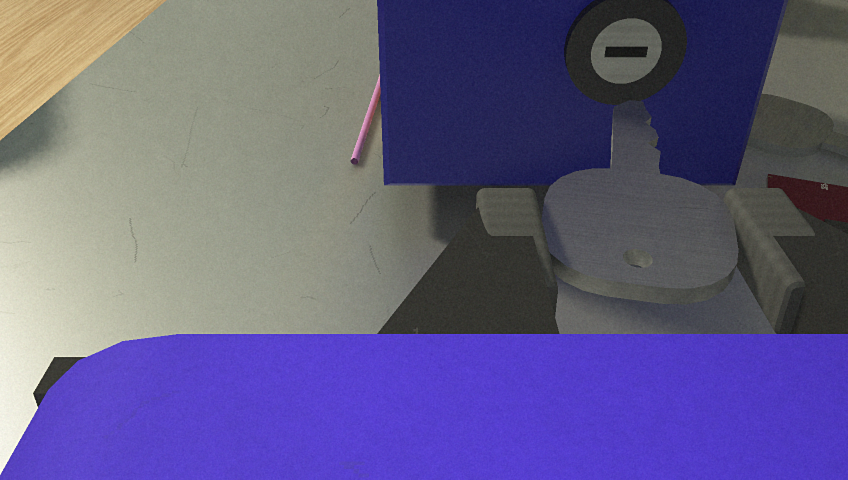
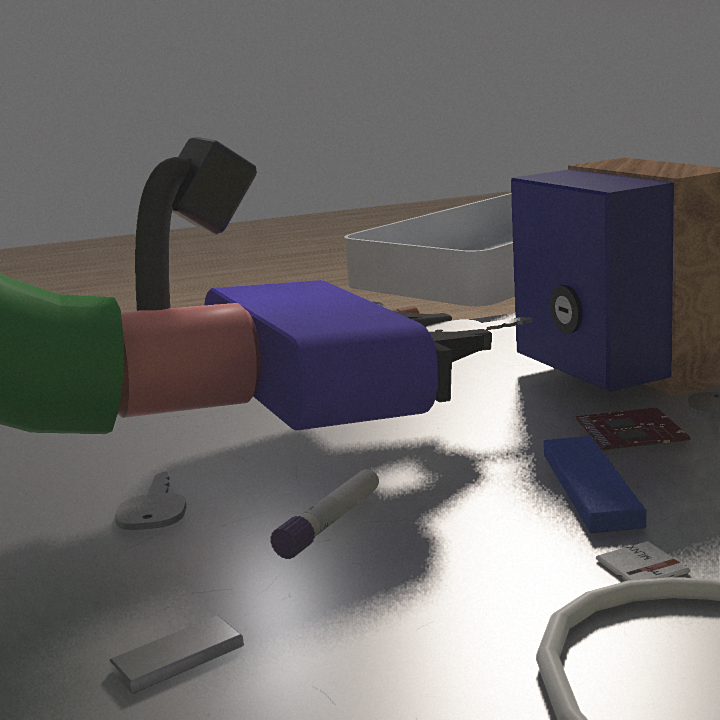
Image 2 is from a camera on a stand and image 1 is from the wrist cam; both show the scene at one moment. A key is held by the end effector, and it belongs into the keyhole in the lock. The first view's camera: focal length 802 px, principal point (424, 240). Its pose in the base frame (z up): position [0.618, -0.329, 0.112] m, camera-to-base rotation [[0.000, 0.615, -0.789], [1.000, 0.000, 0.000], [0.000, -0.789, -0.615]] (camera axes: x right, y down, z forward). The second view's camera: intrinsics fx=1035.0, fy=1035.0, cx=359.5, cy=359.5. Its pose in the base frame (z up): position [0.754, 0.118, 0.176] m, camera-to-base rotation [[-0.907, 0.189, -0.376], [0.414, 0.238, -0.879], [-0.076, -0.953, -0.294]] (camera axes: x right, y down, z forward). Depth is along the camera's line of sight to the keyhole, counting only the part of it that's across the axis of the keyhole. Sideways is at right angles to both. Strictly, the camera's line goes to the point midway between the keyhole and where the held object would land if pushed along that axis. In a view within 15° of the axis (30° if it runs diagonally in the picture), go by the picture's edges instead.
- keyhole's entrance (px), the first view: (626, 51)
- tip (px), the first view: (635, 105)
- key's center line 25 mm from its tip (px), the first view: (635, 181)
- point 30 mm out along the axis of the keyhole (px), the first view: (661, 128)
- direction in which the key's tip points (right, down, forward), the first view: [0.20, -0.61, 0.77]
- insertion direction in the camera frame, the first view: [0.00, -0.61, 0.79]
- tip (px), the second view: (530, 319)
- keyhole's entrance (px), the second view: (563, 309)
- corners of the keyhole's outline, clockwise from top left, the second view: (558, 305), (568, 309), (568, 313), (558, 310)
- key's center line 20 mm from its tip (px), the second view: (491, 325)
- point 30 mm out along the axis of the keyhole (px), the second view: (510, 320)
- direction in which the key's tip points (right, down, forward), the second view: [0.97, -0.15, 0.19]
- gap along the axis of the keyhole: 0.0178 m
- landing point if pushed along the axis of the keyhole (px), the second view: (561, 313)
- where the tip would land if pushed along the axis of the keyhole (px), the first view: (616, 62)
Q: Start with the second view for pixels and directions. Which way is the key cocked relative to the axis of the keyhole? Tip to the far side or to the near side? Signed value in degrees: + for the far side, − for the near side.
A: -11.2
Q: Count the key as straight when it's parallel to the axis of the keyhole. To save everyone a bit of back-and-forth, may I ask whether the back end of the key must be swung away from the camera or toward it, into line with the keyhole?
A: Toward
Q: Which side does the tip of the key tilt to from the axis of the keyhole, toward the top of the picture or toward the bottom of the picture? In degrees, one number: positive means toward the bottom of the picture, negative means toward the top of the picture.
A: 3.1
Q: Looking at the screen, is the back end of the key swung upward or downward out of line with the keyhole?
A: upward
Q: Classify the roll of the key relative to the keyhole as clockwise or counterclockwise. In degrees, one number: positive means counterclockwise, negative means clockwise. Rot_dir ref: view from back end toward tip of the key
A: 0.0
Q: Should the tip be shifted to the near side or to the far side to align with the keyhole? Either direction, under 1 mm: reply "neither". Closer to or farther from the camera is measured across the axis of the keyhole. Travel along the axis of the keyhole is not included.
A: near side
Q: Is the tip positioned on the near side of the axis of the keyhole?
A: no
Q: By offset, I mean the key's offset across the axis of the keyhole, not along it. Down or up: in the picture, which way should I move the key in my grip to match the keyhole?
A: up
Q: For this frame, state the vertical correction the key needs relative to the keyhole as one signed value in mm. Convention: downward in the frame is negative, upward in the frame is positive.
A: +1.6 mm
